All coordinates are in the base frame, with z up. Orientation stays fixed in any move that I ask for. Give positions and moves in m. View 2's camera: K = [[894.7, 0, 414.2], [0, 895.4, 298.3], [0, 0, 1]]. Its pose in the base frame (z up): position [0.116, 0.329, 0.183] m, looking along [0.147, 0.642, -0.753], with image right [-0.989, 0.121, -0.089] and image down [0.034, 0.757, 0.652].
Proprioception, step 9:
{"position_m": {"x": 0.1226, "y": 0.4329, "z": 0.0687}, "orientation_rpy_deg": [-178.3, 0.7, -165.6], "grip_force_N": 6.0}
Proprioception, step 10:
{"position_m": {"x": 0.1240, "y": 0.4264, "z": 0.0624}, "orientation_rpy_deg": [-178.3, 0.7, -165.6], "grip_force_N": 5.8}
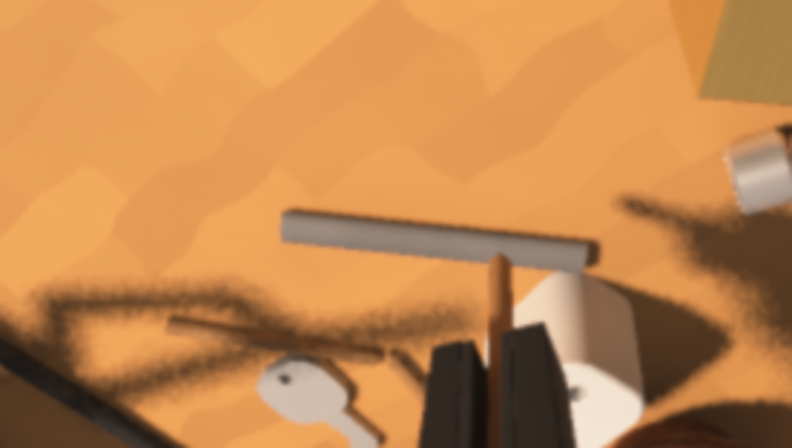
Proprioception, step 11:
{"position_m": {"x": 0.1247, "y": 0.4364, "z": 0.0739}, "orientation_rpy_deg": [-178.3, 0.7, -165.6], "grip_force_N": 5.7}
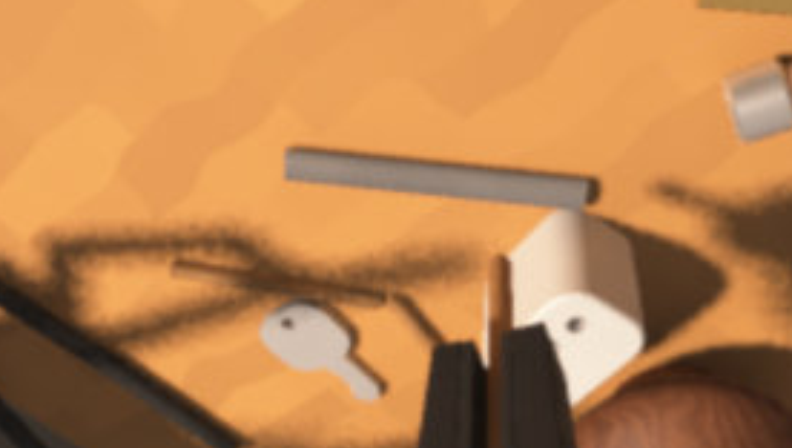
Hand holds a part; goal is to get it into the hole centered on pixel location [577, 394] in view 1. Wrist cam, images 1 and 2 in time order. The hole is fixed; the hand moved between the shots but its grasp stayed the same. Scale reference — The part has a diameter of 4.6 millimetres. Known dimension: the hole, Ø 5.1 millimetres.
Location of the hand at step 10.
{"x": 0.1240, "y": 0.4264, "z": 0.0624}
